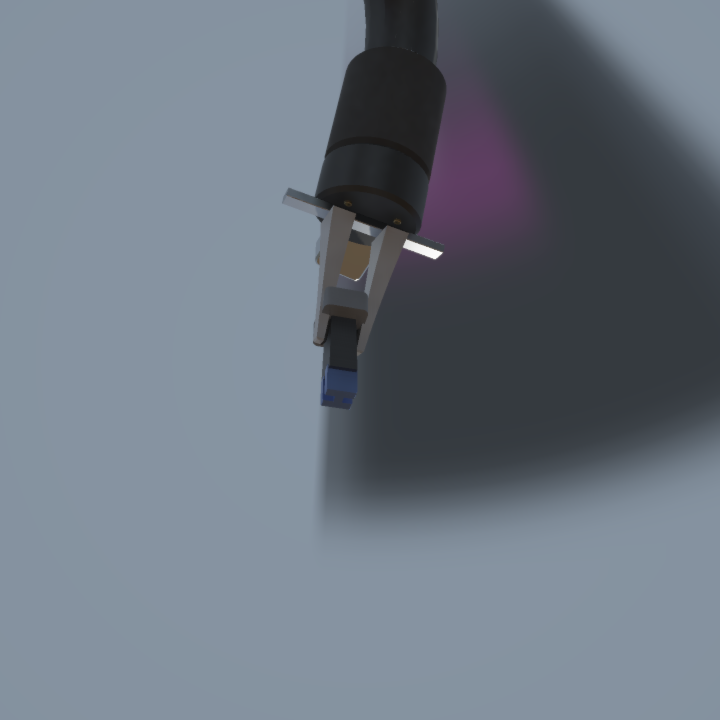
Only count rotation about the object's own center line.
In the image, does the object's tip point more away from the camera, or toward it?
toward

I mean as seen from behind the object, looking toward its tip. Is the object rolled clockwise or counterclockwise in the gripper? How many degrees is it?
clockwise, 9 deg
